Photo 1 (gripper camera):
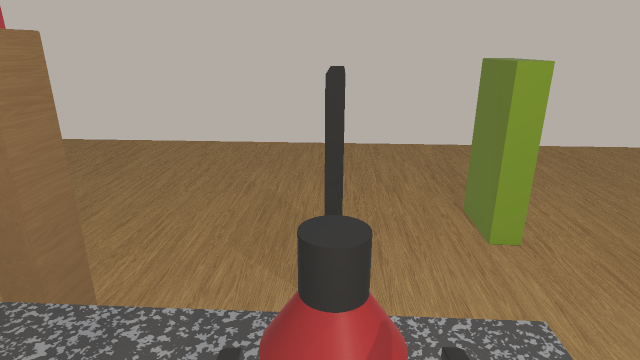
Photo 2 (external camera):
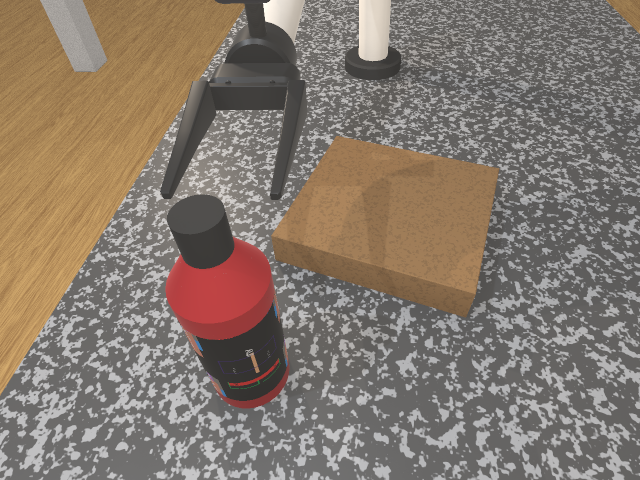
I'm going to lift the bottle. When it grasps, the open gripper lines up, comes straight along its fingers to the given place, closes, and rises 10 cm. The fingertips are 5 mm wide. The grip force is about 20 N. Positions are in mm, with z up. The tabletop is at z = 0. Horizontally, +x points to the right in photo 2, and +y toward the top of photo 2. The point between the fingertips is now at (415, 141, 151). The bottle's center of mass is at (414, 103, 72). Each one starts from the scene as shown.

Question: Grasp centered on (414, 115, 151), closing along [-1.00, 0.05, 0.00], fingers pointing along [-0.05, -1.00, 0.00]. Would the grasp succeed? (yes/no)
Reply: no

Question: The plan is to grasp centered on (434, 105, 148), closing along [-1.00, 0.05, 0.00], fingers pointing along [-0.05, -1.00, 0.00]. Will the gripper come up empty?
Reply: Yes.
